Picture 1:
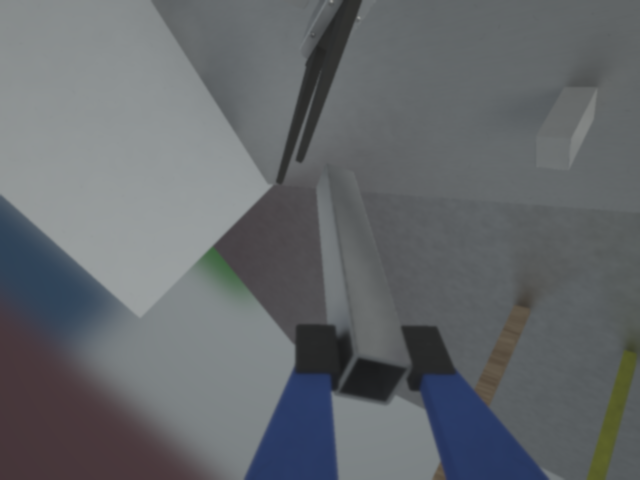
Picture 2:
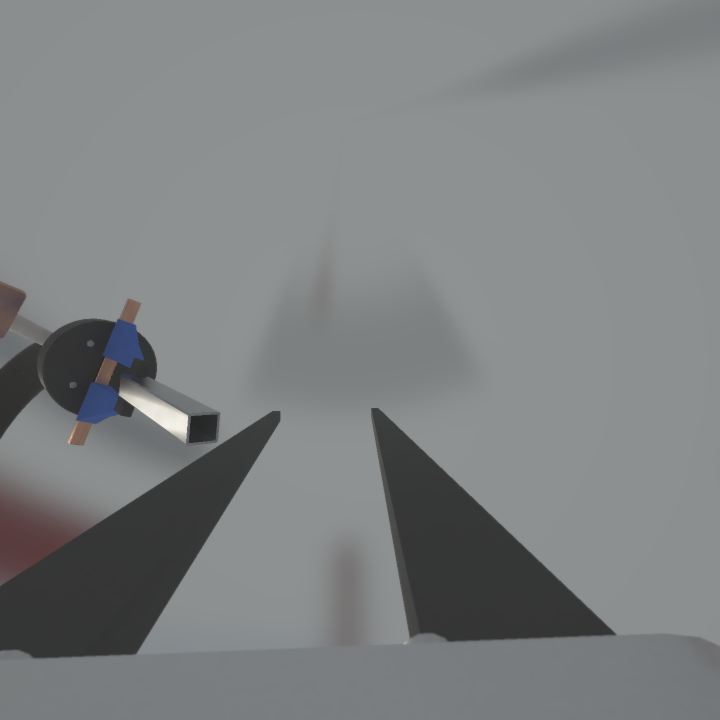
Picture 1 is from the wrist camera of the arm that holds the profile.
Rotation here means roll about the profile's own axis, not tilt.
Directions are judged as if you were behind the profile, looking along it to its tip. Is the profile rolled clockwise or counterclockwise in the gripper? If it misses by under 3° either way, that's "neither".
clockwise
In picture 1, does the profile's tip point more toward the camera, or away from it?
away
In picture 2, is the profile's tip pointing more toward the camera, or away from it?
toward
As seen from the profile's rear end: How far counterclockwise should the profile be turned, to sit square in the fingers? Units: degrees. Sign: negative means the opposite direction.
+16
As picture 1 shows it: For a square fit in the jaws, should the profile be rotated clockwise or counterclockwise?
counterclockwise
